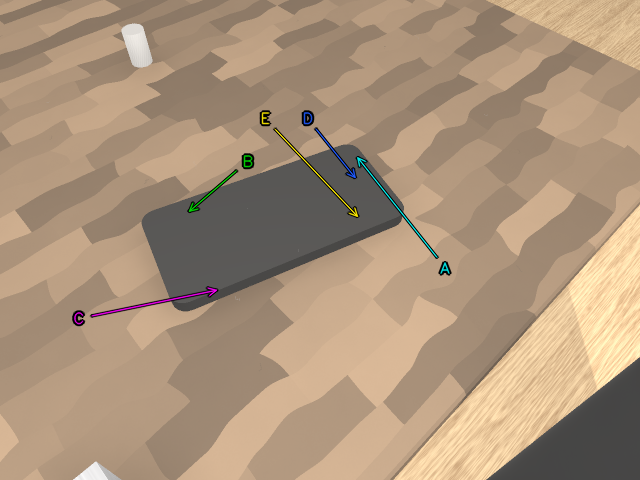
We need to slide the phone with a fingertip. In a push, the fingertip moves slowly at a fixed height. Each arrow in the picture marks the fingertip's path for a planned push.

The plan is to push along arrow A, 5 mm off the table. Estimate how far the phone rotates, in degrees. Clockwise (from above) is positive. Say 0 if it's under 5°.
-33
